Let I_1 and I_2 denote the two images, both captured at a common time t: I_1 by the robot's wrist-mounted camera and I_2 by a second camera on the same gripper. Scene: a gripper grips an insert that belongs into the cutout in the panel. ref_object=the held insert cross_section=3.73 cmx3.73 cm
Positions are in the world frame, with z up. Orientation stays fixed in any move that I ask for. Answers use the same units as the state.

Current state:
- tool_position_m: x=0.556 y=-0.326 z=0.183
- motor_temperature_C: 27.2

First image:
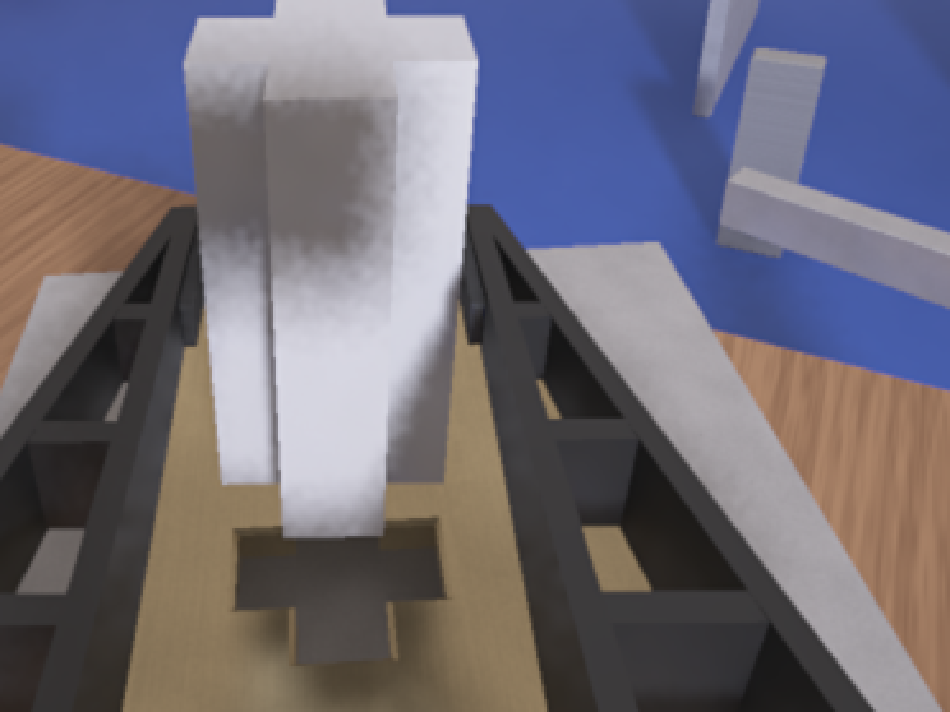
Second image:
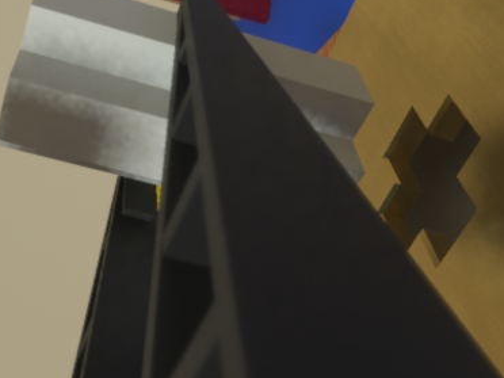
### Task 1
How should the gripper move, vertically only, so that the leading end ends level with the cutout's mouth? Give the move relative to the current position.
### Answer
x=0.000 y=0.000 z=-0.023
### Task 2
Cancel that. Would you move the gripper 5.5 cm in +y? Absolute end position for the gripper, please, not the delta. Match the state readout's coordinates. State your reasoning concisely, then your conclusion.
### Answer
Now at x=0.556 y=-0.326 z=0.183
Move by x=0.000 y=0.055 z=0.000
x: 0.556 + 0.000 = 0.556
y: -0.326 + 0.055 = -0.271
z: 0.183 + 0.000 = 0.183
Answer: x=0.556 y=-0.271 z=0.183
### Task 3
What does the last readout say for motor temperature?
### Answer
27.2 C
